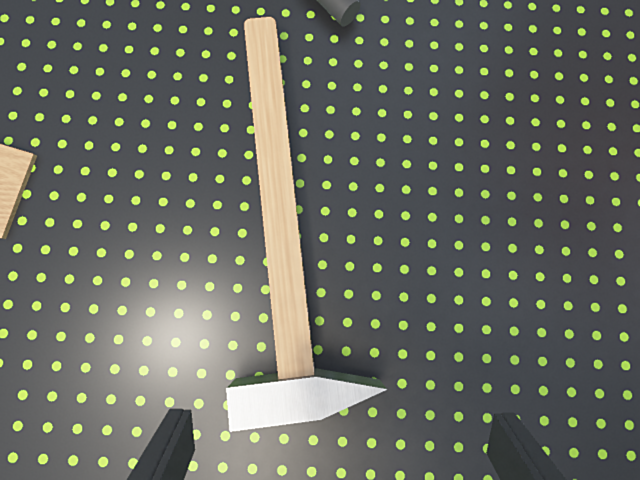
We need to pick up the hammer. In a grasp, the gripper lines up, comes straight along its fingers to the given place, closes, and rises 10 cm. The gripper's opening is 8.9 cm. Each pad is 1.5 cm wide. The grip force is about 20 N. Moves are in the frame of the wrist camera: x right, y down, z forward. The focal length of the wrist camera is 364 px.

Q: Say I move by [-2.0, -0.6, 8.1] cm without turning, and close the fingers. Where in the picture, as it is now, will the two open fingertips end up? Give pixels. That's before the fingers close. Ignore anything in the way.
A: [209, 338] and [380, 340]

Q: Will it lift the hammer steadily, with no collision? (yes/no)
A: yes

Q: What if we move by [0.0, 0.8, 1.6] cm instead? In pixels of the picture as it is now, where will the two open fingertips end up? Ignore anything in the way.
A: [210, 429] and [467, 432]

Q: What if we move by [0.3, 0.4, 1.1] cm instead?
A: [213, 425] and [482, 429]

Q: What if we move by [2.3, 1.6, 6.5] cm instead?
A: [288, 392] and [474, 395]

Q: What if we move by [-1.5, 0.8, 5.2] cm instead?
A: [200, 385] and [400, 387]

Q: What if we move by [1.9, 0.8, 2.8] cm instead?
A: [269, 410] and [504, 413]

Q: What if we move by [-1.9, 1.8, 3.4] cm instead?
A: [176, 430] and [402, 433]
